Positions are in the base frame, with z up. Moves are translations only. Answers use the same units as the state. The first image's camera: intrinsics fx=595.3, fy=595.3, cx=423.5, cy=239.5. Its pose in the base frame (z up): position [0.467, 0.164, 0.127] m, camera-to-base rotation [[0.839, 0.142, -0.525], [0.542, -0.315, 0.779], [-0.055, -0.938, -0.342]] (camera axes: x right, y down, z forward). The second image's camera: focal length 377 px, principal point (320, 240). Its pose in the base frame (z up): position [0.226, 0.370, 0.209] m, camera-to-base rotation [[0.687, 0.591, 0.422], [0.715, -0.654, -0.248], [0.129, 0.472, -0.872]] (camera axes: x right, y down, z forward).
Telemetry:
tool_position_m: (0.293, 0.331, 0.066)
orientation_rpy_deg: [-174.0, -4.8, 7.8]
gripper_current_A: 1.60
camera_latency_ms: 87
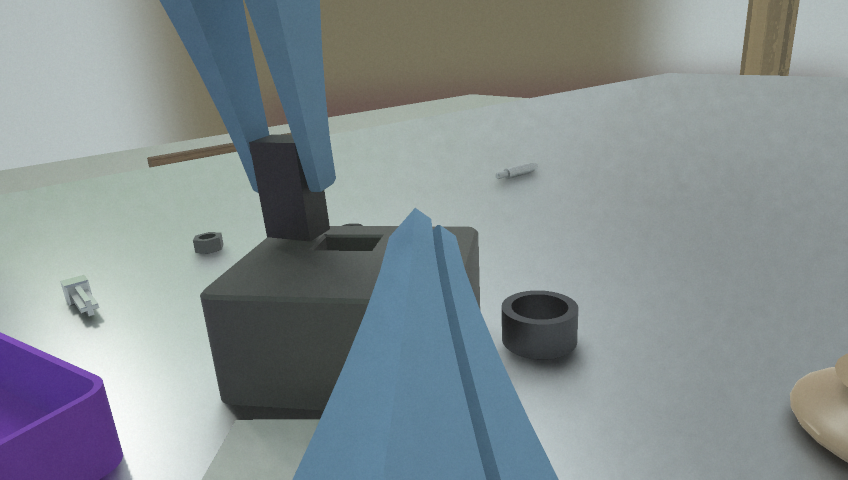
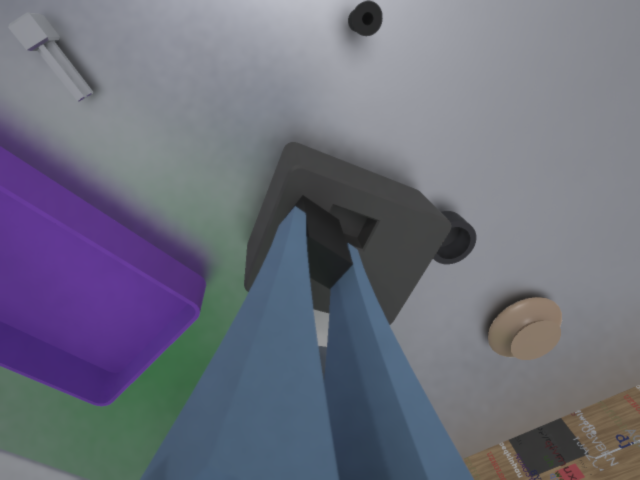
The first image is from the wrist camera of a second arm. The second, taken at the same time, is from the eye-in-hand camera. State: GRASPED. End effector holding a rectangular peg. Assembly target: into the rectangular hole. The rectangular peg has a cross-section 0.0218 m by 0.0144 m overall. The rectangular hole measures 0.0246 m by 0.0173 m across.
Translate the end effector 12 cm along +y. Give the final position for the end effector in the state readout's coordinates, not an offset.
(0.293, 0.451, 0.066)
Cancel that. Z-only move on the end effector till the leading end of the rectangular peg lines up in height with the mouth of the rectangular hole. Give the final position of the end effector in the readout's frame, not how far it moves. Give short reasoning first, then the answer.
Now at (0.293, 0.331, 0.066)
Move by (0.000, 0.000, -0.004)
x: 0.293 + 0.000 = 0.293
y: 0.331 + 0.000 = 0.331
z: 0.066 - 0.004 = 0.062
So: (0.293, 0.331, 0.062)
